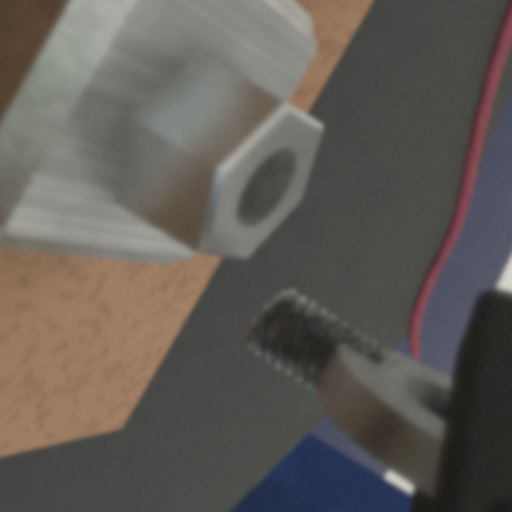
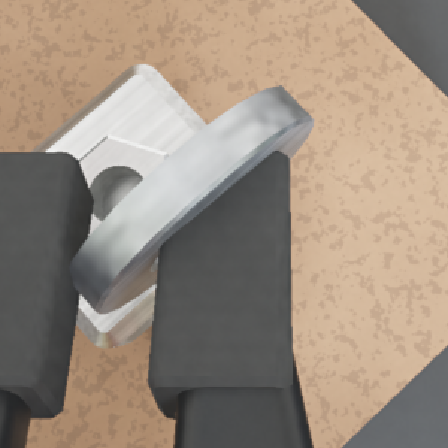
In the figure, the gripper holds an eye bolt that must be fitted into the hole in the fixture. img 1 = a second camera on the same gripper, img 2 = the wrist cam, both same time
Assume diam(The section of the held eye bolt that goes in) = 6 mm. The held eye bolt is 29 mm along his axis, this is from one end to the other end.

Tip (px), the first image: (269, 318)
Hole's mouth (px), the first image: (267, 188)
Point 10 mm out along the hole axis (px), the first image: (387, 261)
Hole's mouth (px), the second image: (118, 195)
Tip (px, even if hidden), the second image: (215, 220)
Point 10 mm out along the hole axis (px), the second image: (97, 181)
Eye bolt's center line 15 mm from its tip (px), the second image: (199, 205)
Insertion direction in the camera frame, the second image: [0.04, 0.20, 0.98]
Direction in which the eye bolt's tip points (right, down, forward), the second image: [0.04, 0.19, 0.98]
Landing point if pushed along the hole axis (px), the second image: (217, 222)
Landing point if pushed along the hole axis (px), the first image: (239, 300)
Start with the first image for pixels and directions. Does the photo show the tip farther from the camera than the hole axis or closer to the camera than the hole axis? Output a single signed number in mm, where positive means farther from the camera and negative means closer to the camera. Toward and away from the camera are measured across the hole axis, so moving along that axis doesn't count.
7.3
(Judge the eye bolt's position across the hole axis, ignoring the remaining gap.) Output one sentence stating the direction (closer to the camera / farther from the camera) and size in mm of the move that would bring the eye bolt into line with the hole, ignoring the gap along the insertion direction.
Move it 7.3 mm closer to the camera.
